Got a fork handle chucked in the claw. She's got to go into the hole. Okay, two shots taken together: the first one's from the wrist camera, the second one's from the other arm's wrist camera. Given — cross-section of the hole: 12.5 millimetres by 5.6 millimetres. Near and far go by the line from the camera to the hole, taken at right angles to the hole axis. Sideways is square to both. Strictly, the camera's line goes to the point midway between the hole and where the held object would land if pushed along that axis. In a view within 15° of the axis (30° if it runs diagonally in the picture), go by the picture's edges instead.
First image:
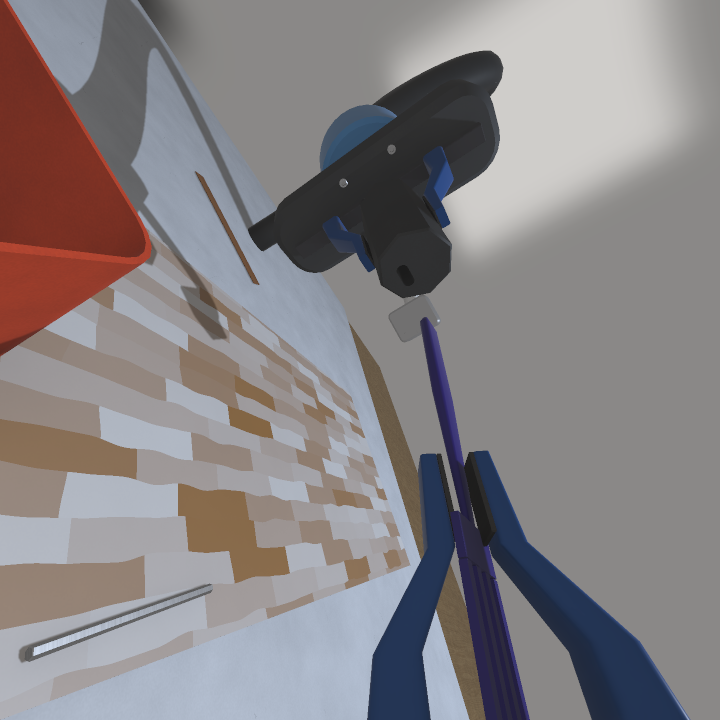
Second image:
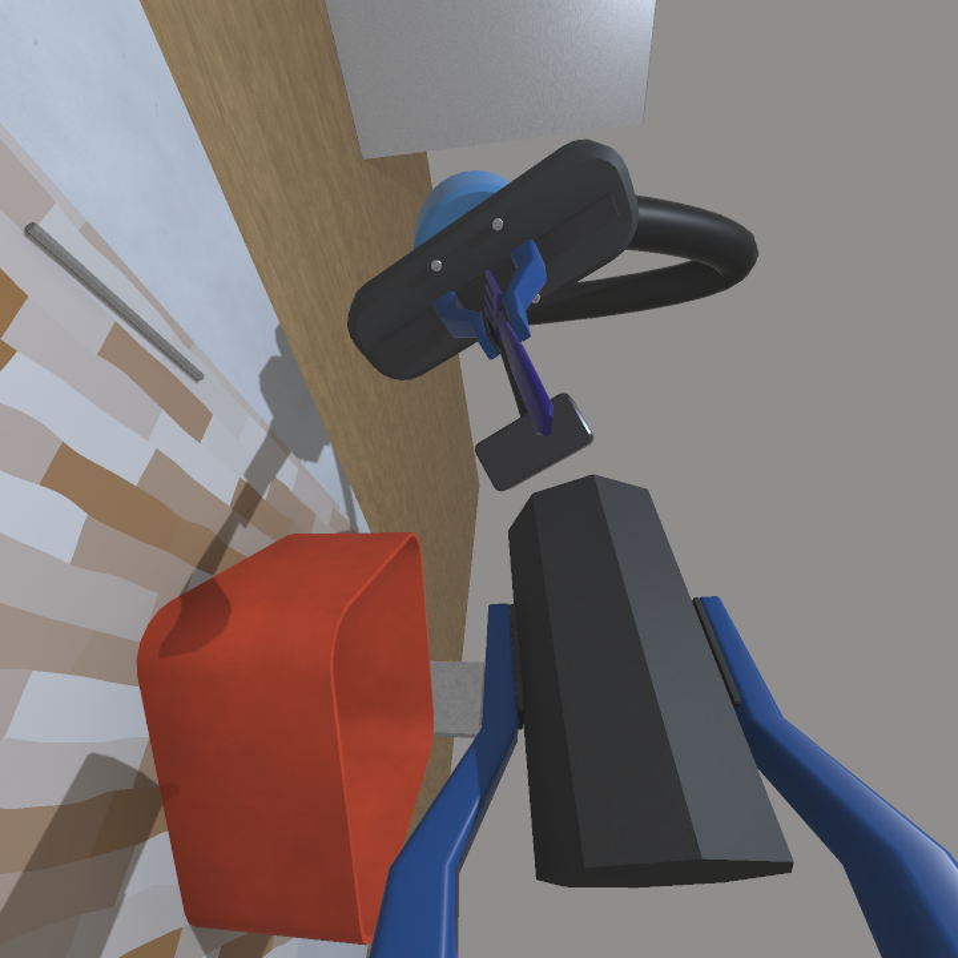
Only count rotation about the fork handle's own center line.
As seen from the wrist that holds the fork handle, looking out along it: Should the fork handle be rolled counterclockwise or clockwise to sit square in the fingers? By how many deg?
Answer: clockwise, 32°
